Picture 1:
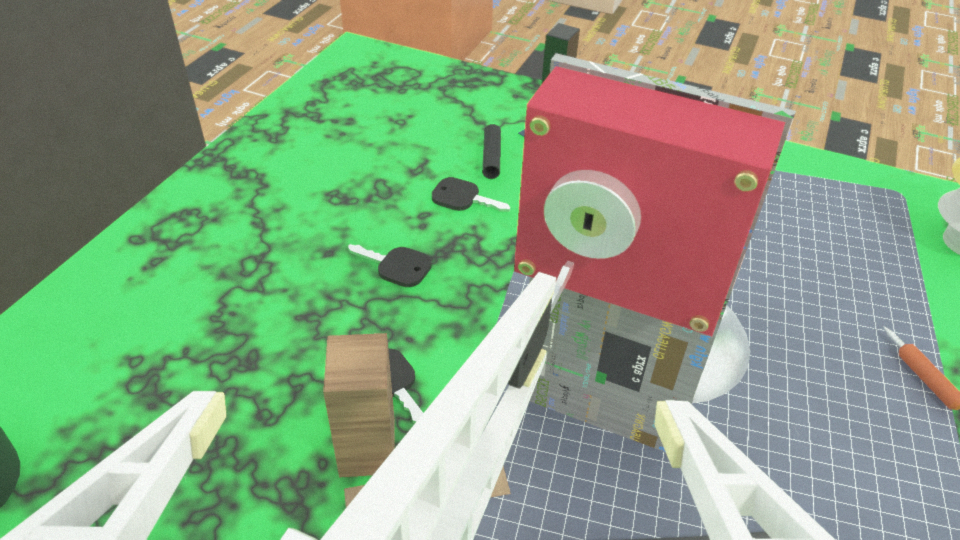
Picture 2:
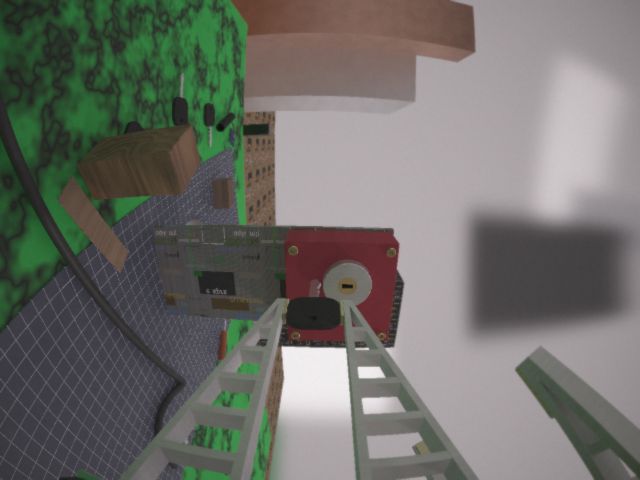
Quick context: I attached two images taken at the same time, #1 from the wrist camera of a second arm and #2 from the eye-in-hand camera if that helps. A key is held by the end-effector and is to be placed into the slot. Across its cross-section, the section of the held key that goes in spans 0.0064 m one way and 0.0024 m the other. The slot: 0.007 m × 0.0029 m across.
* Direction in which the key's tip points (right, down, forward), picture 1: [0.41, -0.63, 0.66]
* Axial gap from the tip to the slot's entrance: 1 mm
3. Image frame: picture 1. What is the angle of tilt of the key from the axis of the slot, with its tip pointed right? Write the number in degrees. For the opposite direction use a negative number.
0
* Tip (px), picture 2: [316, 280]
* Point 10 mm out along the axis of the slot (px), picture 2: [348, 293]
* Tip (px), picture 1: [570, 263]
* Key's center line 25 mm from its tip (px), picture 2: [314, 300]
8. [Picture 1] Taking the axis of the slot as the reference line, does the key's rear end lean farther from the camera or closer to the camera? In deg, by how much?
0 deg
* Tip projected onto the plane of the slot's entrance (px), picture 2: [316, 280]
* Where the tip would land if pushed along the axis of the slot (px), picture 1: [571, 262]
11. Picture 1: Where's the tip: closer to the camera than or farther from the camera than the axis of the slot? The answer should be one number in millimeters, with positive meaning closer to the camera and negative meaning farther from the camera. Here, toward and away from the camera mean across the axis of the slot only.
-20
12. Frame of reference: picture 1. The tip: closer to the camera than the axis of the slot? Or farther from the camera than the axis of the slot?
Farther
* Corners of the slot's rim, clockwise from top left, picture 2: [342, 284], [353, 284], [352, 288], [341, 288]
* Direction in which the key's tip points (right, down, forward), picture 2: [0.00, -0.34, 0.94]
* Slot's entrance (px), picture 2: [347, 286]
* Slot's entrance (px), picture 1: [588, 221]
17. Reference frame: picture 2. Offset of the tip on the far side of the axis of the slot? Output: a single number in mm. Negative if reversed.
-5
